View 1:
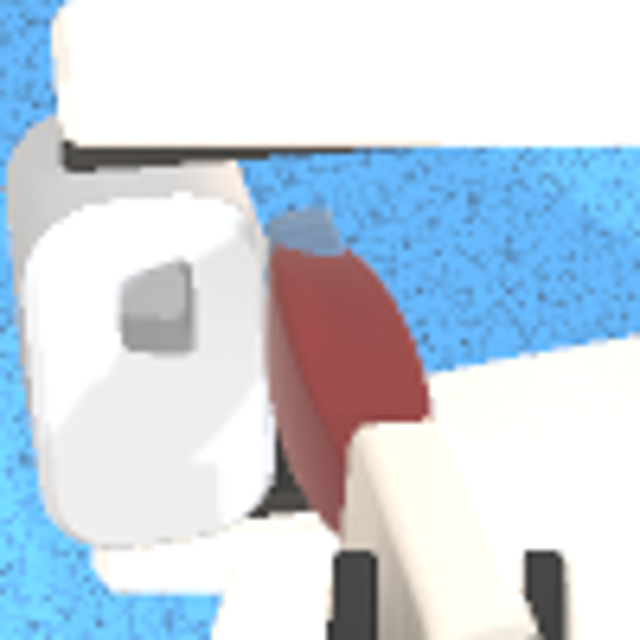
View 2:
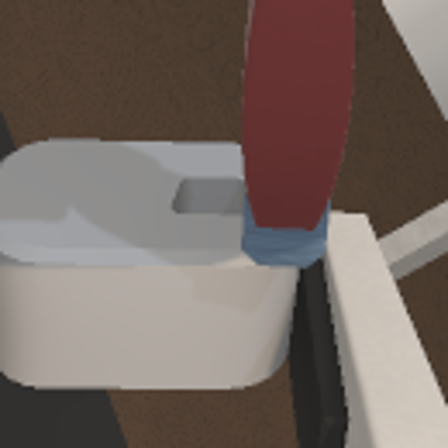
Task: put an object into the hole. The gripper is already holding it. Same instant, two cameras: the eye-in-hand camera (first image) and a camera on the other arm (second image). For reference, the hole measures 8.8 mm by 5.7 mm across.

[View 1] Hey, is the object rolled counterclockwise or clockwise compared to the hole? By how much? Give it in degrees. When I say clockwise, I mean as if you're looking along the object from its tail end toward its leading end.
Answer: Clockwise, 5 deg
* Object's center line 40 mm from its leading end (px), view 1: [408, 557]
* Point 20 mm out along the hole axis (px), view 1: [195, 455]
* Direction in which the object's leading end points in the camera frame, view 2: [-0.06, 0.86, 0.51]
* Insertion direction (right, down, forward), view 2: [-0.09, 0.85, 0.51]
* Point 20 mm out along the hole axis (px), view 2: [226, 31]
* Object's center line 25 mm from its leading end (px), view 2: [300, 34]
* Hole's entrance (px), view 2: [213, 195]
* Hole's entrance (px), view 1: [156, 311]
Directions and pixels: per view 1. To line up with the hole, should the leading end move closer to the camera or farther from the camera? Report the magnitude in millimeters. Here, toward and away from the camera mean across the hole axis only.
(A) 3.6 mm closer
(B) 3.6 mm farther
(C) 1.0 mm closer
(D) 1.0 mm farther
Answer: B
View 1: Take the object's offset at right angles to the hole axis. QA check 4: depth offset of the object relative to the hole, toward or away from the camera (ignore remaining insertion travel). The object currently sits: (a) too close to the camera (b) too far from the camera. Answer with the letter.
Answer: a
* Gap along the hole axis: 1.5 mm
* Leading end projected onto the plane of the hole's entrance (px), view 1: [286, 227]
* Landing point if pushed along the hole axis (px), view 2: [280, 267]
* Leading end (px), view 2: [281, 255]
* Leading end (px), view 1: [290, 237]
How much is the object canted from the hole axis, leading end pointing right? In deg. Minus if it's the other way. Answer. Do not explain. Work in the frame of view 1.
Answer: 0
